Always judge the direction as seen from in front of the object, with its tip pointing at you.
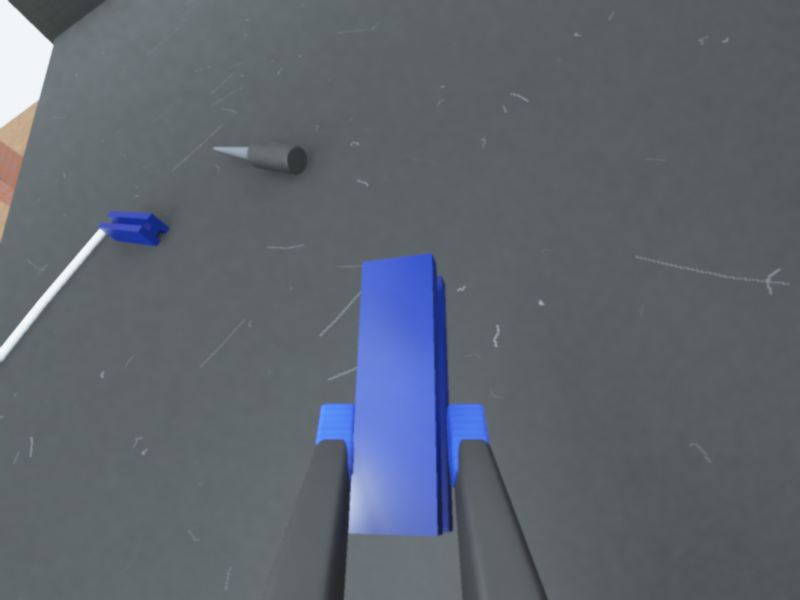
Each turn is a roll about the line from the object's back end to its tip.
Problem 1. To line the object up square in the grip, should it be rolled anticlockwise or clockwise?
anticlockwise

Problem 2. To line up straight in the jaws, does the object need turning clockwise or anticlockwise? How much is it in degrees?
anticlockwise, 15.6°
